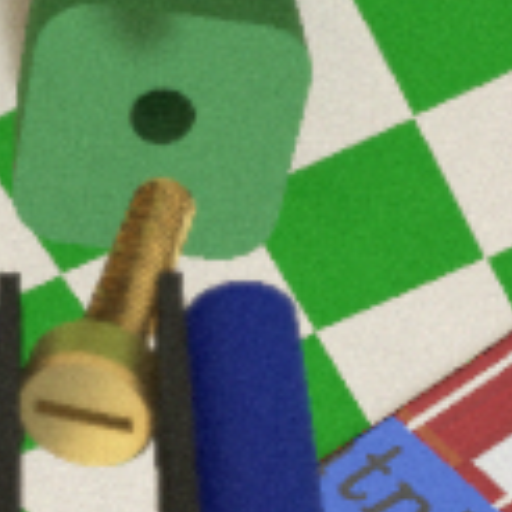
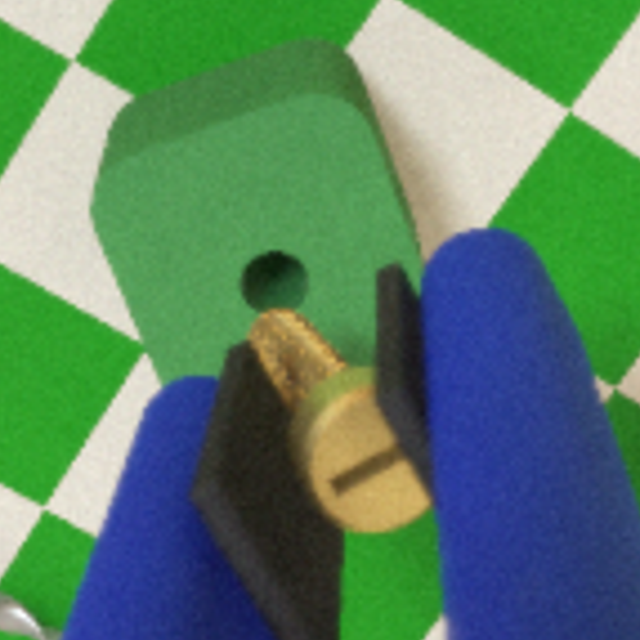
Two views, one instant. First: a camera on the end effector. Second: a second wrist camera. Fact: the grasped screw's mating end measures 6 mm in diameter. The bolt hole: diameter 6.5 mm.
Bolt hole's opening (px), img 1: (162,116)
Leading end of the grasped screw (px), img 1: (164,203)
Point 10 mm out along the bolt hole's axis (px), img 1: (167,171)
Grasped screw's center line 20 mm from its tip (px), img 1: (115,331)
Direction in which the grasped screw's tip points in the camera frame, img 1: [0.23, -0.46, 0.85]
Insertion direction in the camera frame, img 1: [-0.01, -0.49, 0.87]
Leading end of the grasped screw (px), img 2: (279,340)
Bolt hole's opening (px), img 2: (274,283)
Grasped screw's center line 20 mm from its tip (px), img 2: (339,412)
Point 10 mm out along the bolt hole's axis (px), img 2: (275,324)
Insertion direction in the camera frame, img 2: [-0.10, -0.48, 0.87]
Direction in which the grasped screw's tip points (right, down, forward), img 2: [-0.32, -0.37, 0.87]
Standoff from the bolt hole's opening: 15.0 mm
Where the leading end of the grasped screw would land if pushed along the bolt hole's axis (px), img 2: (277,278)
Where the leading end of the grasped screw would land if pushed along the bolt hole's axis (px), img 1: (157,119)

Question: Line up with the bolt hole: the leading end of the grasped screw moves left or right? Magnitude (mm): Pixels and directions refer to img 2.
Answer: 0.3 mm left

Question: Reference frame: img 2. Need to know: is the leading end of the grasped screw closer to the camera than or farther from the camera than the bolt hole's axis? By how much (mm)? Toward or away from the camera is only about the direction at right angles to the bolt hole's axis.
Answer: 0.5 mm closer

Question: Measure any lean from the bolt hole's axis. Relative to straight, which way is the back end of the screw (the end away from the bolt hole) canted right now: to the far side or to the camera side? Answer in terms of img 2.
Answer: Camera side

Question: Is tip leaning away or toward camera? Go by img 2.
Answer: away

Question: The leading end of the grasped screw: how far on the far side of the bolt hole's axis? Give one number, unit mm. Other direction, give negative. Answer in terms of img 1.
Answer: 0.2

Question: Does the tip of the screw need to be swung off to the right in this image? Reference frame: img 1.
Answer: No.

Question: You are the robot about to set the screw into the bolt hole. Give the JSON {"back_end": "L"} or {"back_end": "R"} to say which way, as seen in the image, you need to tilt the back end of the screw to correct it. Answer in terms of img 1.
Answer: {"back_end": "R"}
